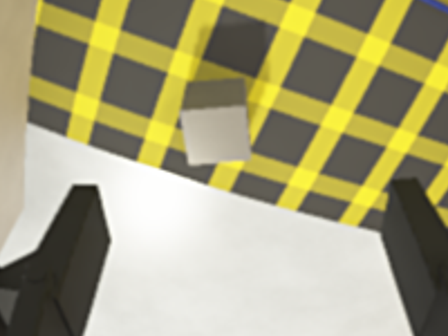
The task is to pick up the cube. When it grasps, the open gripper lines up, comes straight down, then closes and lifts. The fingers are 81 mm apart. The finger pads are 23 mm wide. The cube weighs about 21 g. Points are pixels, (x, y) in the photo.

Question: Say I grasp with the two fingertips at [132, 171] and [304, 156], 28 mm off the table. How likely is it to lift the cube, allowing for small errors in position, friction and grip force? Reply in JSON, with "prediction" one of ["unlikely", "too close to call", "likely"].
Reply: {"prediction": "too close to call"}
